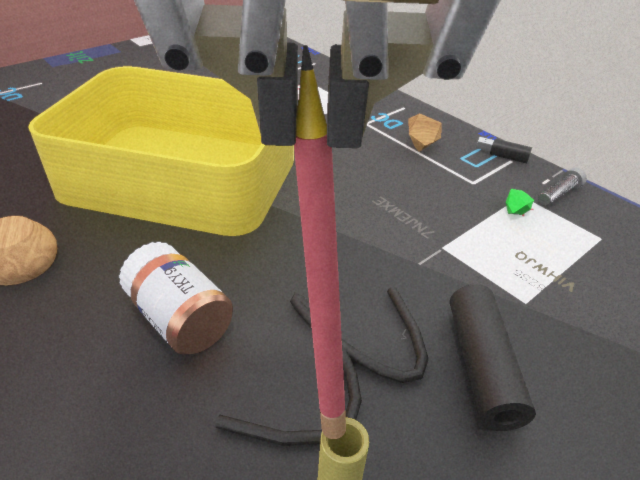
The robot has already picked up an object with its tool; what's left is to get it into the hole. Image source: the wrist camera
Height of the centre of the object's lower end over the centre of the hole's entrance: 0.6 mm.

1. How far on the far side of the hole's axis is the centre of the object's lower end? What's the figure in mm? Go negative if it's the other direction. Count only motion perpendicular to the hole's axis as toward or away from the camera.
2.7

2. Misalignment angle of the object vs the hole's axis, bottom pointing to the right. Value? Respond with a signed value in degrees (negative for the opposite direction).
6.2

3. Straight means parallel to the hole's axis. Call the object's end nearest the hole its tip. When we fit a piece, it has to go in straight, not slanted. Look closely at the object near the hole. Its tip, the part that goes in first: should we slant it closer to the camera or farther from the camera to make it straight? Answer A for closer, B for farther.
B

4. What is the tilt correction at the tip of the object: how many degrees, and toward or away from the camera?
4.1° away from the camera
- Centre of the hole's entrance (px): (345, 439)
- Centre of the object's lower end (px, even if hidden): (334, 429)
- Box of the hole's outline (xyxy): [327, 422, 362, 456]
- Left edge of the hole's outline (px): (327, 436)
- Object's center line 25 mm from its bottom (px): (330, 386)
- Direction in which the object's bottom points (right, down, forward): [0.06, 0.81, 0.59]
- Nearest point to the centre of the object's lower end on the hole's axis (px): (345, 438)
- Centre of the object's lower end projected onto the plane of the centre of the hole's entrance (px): (333, 430)
